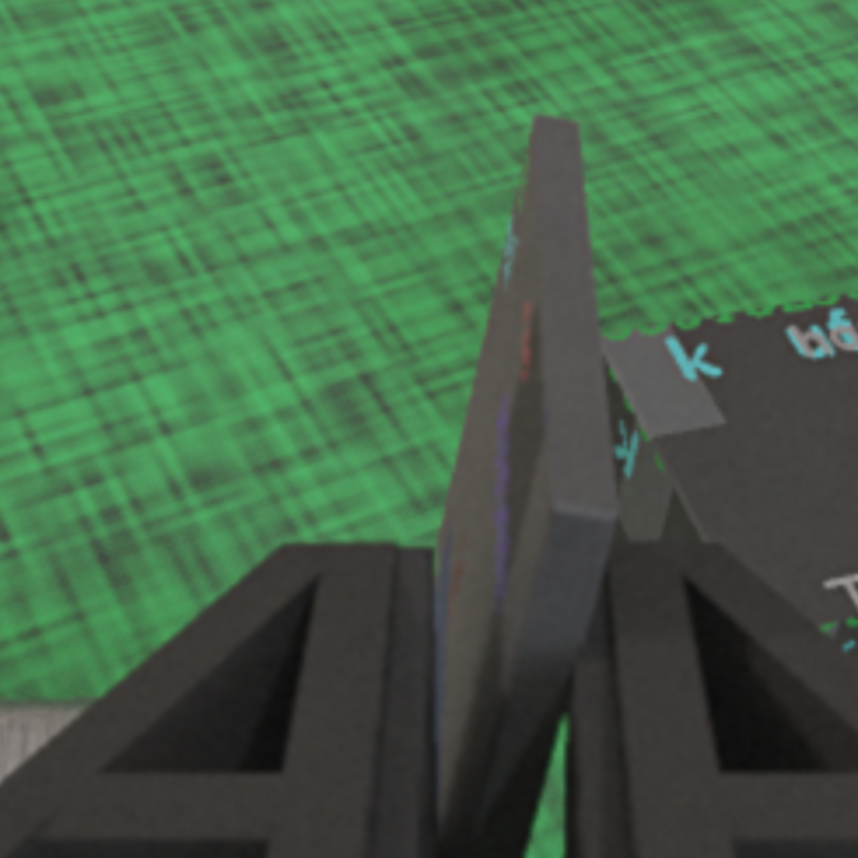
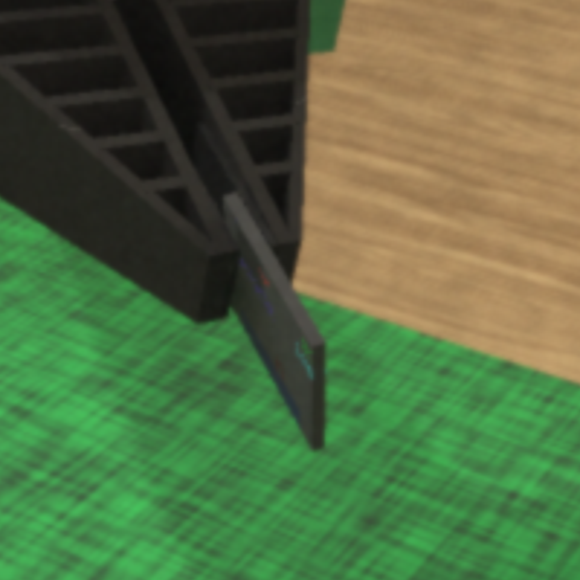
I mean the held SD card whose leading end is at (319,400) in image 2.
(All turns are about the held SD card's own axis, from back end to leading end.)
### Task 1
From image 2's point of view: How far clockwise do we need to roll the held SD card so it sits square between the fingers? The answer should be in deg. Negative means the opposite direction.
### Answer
11.6
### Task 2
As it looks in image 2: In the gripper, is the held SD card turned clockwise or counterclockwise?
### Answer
counterclockwise
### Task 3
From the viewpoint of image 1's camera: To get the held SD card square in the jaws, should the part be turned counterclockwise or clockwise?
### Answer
counterclockwise
